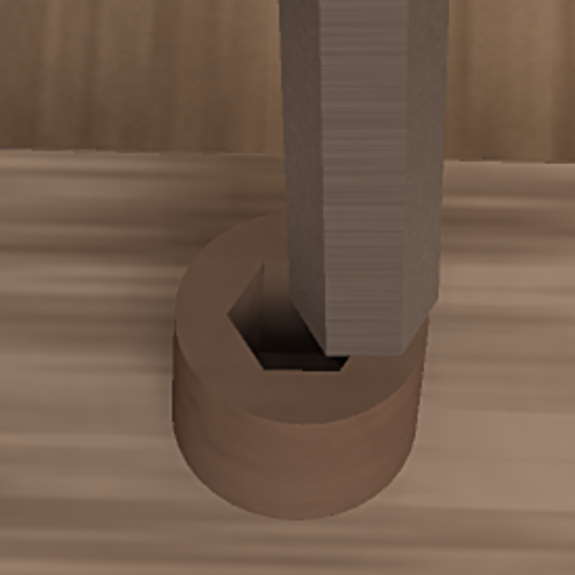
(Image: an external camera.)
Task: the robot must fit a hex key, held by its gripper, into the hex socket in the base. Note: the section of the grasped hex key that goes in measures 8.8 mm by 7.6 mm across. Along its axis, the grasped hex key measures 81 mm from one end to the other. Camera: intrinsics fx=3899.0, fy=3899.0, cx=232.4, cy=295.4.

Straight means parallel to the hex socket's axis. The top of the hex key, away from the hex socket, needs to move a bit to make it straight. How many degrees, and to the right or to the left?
3° to the right
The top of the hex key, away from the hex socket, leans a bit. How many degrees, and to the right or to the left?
3° to the left
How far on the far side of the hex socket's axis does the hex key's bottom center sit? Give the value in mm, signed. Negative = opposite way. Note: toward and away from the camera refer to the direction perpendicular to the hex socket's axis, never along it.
-5.5
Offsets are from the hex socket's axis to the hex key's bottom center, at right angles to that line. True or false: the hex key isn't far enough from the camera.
True
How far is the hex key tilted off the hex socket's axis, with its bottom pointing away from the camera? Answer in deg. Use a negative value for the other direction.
+6
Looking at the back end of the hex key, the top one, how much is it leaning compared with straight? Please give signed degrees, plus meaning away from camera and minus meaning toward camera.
-6°
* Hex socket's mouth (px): [301, 316]
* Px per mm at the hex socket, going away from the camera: 13.4
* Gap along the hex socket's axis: 10.5 mm
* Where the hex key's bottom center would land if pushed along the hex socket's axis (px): [354, 396]
